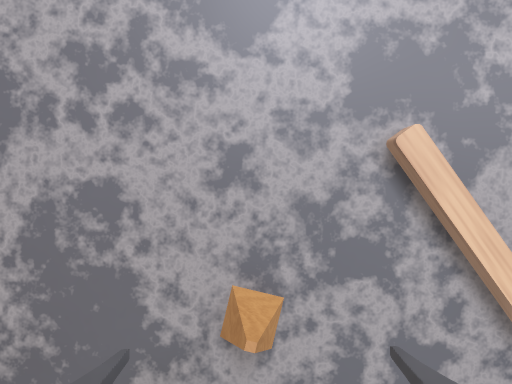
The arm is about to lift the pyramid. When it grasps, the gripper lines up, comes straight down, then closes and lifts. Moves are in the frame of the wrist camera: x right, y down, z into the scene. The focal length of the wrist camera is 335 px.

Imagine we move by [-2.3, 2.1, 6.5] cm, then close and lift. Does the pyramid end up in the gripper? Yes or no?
Yes

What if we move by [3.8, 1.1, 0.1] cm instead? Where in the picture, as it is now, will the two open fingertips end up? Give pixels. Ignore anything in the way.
[228, 381] and [488, 378]

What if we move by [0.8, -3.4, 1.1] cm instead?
[158, 259] and [398, 256]

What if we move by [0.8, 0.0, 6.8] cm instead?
[187, 297] and [357, 295]
